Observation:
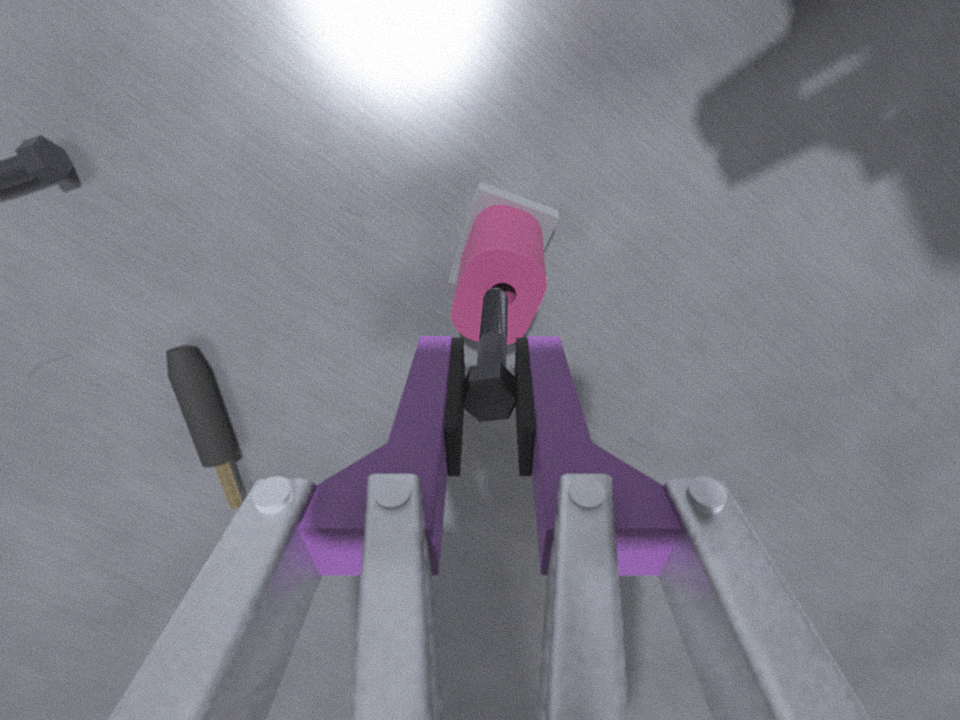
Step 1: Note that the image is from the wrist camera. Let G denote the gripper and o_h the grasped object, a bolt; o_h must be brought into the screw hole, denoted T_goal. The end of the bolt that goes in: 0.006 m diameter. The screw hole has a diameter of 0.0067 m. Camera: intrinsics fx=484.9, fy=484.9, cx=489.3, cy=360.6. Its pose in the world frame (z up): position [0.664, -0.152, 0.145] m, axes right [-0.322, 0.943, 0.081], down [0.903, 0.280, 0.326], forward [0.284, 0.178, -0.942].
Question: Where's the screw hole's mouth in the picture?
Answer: (502, 294)
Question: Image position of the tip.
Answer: (495, 298)
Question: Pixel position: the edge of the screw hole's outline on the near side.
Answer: (503, 282)
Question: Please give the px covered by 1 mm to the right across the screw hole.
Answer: 4.2
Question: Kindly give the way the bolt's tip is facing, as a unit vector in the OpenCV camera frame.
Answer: [0.04, -0.56, 0.82]
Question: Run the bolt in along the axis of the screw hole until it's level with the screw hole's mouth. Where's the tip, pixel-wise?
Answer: (495, 297)
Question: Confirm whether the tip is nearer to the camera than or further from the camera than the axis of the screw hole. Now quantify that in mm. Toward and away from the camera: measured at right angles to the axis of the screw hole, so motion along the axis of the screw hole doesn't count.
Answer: Further, 0.9 mm
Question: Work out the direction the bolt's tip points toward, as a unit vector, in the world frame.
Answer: [-0.29, 0.02, -0.96]
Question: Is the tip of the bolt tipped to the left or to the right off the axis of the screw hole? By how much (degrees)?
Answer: 0 degrees
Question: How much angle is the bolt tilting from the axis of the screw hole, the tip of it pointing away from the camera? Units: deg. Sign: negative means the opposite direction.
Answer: 5
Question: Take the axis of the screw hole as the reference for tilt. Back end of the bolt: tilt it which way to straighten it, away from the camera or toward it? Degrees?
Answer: Away from the camera, 5°
